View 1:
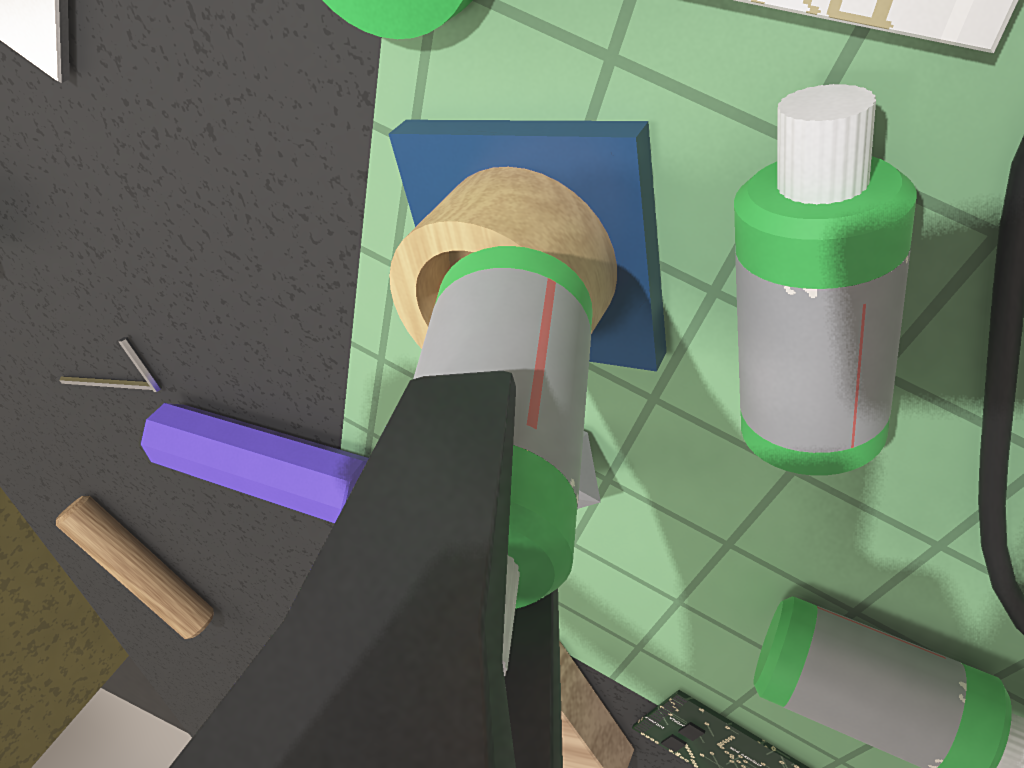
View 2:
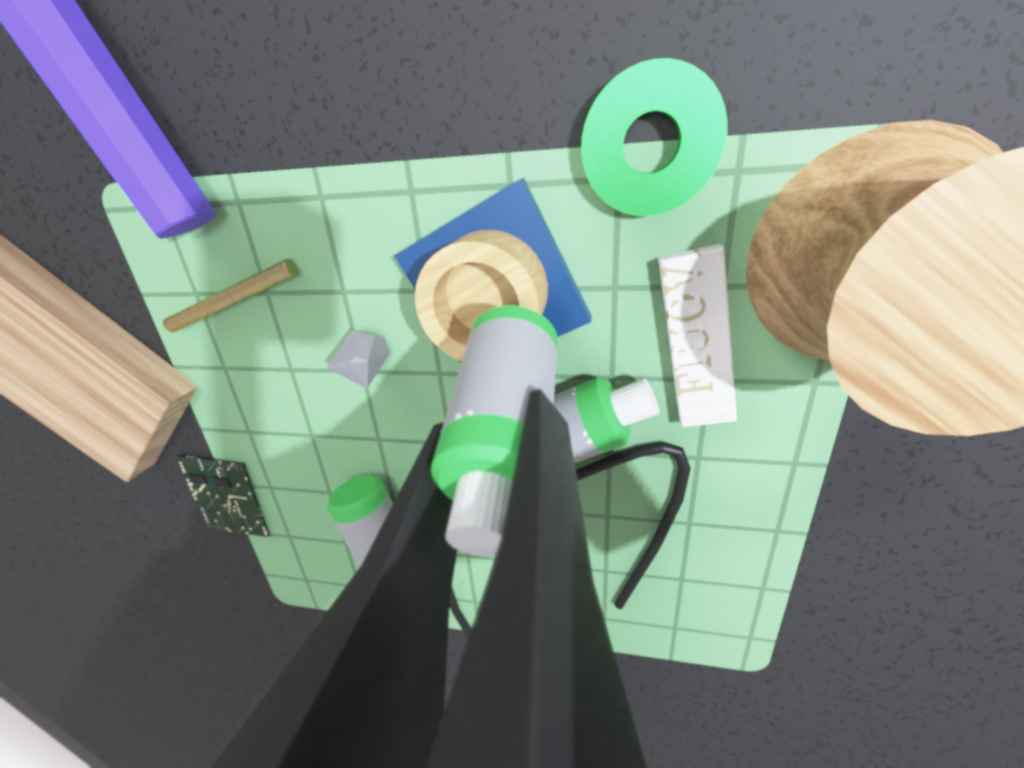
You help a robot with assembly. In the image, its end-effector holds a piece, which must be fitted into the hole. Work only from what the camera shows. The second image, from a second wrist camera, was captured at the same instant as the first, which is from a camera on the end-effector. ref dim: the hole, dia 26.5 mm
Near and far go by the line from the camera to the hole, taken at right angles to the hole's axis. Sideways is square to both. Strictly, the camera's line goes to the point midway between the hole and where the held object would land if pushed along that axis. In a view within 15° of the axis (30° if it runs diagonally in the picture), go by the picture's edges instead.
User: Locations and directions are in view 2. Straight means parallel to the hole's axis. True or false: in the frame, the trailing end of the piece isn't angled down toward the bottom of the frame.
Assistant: False

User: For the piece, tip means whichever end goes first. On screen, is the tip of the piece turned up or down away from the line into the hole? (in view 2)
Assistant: up

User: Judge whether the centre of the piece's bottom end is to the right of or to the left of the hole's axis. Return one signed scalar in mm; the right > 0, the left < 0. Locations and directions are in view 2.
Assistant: 13

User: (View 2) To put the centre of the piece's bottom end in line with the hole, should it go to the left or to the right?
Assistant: Left

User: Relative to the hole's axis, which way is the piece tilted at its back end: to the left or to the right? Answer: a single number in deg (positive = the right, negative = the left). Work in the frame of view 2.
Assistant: 3.8

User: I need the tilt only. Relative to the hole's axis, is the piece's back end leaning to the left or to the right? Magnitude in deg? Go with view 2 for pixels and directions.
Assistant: Right, 3.8°

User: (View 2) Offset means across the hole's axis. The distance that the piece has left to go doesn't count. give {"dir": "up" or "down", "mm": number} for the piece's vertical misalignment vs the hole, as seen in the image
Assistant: {"dir": "down", "mm": 6}

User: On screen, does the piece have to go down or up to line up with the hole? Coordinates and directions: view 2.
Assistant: Up
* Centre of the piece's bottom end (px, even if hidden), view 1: [516, 301]
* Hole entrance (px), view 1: [479, 314]
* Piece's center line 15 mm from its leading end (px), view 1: [504, 365]
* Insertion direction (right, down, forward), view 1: [0.43, -0.63, 0.65]
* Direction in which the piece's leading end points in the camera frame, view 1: [0.12, -0.71, 0.69]
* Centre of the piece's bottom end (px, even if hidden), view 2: [514, 336]
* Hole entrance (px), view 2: [475, 307]
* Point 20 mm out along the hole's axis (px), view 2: [455, 331]
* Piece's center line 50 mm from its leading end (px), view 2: [486, 489]
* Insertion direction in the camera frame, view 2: [0.20, -0.45, 0.87]
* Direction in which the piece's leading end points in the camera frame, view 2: [0.12, -0.71, 0.69]
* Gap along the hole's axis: 6 mm
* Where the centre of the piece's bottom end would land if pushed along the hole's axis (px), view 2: [518, 330]
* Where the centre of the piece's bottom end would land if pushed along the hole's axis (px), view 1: [530, 282]
